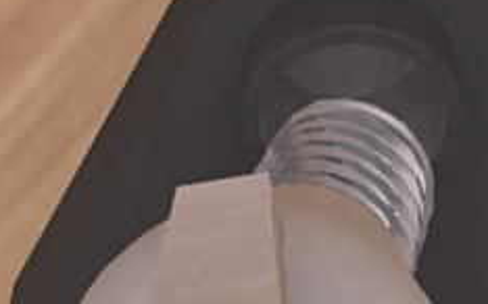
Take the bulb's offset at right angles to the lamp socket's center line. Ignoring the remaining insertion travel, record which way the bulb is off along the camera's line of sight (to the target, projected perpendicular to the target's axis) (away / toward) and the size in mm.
Away, 3.3 mm

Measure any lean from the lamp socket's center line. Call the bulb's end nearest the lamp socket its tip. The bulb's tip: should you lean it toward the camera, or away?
toward

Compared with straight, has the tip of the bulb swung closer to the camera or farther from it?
farther

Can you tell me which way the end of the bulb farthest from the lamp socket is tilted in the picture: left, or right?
Left

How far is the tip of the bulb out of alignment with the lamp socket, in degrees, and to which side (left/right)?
13.4 degrees, right
